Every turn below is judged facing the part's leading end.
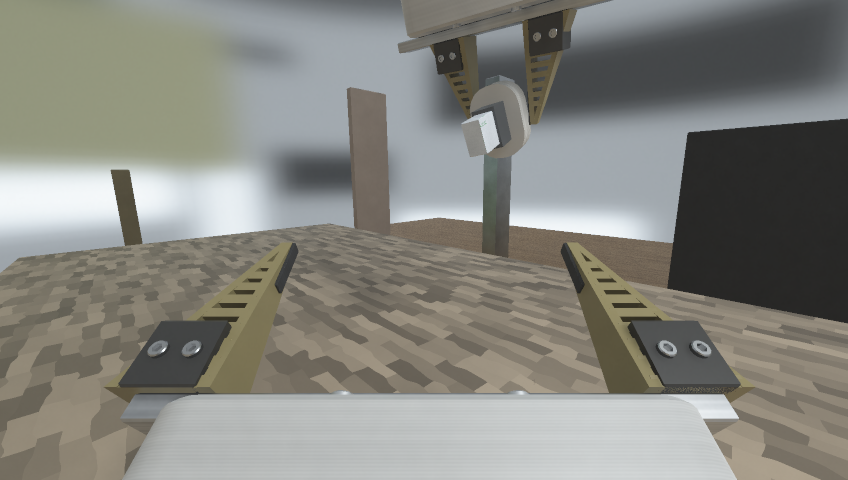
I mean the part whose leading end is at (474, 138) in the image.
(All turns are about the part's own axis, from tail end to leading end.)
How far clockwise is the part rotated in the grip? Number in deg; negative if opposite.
-8
